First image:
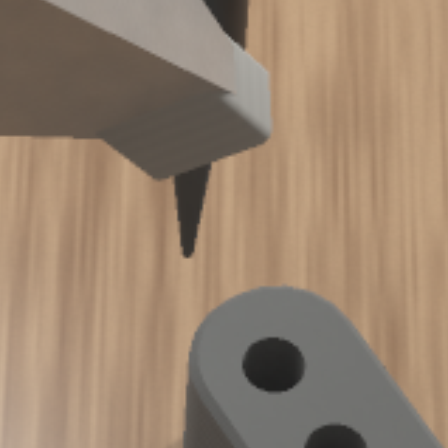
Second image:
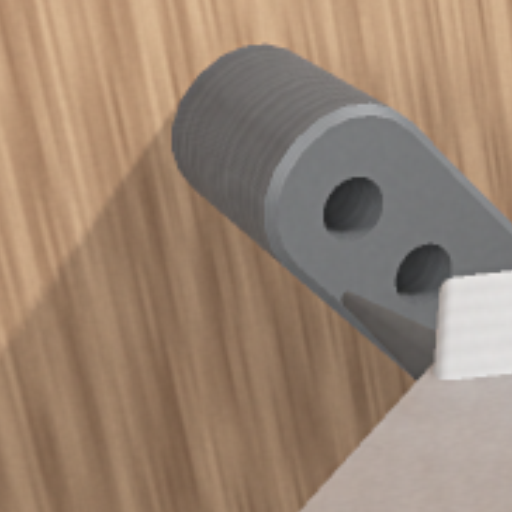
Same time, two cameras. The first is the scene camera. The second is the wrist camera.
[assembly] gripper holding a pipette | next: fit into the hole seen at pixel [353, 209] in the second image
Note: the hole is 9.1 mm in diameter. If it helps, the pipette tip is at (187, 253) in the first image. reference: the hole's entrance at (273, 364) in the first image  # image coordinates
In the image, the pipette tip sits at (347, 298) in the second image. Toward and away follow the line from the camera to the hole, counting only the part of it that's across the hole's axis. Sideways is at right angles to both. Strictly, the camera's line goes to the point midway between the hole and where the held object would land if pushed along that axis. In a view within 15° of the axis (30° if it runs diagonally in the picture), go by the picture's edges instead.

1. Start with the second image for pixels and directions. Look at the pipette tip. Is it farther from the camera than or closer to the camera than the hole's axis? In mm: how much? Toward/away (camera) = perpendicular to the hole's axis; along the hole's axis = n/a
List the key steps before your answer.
The second image: tip at (347, 298), hole at (353, 209)
The first image: tip at (187, 253), hole at (273, 364)
Let g be the gap along the axis, d the offset away from the second image's camera, and s the offset downward in the second image
s ≈ 8.9 mm
In the second image it looks 5.3 mm out along the axis: 0.57 g + 0.82 d - 0.03 s = 5.3
In the first image it looks 13.5 mm out along the axis: 0.5 g - 0.64 d - 0.58 s = 13.5
Solving: g = 24.3 mm, d = -10.1 mm
So: 10.1 mm closer
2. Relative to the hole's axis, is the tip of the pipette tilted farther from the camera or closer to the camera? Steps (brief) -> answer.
Tip at (347, 298)
10 mm back along its center line: (387, 326)
If it were straight, that would be at (389, 333)
The difference has a component of 4.9 px closer to the camera
At about 7.17 px/mm, that's 4.9 / 7.17 = 0.7 mm
Its back end leans asin(0.7 / 10) = 4° that way, so its tip points farther from the camera
So: Farther
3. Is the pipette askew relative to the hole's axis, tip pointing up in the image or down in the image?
Down
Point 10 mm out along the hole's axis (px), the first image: (278, 329)
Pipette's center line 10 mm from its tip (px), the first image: (189, 207)
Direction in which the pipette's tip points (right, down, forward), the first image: [-0.05, 0.55, 0.84]
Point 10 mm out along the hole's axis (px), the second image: (389, 235)
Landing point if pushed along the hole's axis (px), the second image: (260, 225)
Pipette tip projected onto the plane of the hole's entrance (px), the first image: (182, 344)
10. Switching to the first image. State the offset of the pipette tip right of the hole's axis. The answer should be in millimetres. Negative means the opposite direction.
-13.3
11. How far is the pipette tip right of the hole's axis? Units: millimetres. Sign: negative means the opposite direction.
-13.3
